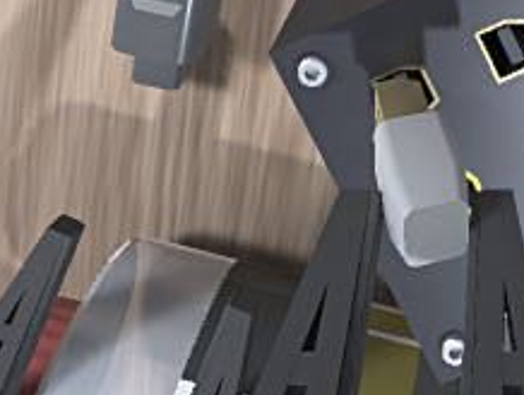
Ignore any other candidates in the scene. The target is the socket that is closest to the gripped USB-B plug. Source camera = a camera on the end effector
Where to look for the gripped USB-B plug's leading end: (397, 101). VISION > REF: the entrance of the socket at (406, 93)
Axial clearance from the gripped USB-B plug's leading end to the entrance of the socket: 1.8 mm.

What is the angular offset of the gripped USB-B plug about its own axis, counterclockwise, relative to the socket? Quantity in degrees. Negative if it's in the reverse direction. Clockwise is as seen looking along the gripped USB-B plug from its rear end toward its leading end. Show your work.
Across its leading end, its midline runs from (374, 105) to (420, 97)
Matched to the socket, that would run from (377, 113) to (417, 89)
So it's rolled about 23° clockwise
So: -23
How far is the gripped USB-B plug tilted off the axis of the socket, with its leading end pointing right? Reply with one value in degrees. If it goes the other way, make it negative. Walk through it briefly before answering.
Leading end at (397, 101)
30 mm back along its center line: (435, 227)
If it were straight, that would be at (372, 232)
The difference has a component of 60.8 px right
At about 7.87 px/mm, that's 60.8 / 7.87 = 7.7 mm
Its rear end leans asin(7.7 / 30) = 15° that way, so its leading end points left
So: -15
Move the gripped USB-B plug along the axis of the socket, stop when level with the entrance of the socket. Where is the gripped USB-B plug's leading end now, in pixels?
(398, 95)
